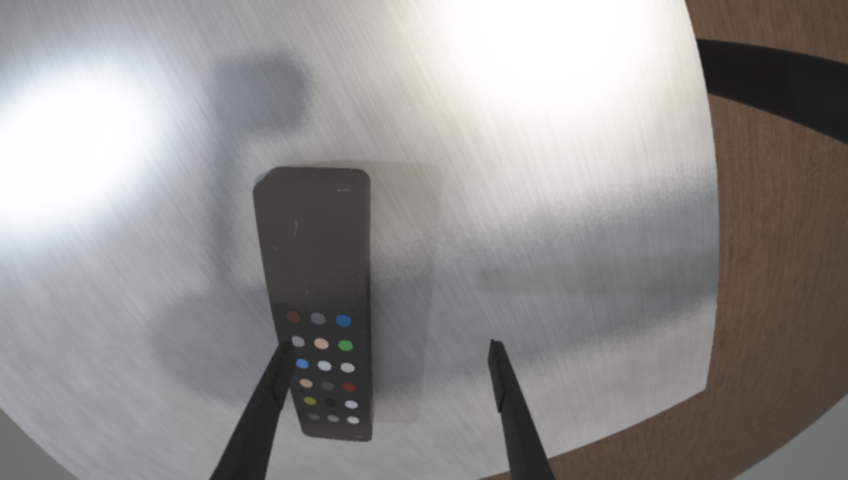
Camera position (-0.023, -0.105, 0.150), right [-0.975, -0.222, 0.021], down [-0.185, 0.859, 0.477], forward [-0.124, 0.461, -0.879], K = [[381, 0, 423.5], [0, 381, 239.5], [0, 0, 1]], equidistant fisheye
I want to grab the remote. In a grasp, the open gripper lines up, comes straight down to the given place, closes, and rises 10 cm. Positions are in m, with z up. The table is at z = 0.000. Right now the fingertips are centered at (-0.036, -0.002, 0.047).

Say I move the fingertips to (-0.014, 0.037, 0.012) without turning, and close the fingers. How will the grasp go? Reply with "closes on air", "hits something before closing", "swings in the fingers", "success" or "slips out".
success

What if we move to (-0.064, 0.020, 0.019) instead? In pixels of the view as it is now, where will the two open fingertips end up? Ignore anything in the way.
(365, 349) and (519, 346)

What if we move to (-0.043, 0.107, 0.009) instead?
(319, 422) and (434, 425)

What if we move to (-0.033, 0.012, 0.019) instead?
(303, 326) and (464, 327)

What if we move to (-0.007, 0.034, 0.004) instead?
(261, 329) and (399, 333)

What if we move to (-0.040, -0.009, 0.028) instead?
(316, 308) and (496, 307)

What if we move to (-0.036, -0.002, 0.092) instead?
(264, 446) and (509, 451)

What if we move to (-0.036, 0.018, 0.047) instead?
(294, 380) and (473, 383)

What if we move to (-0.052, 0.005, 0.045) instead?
(336, 364) and (520, 361)
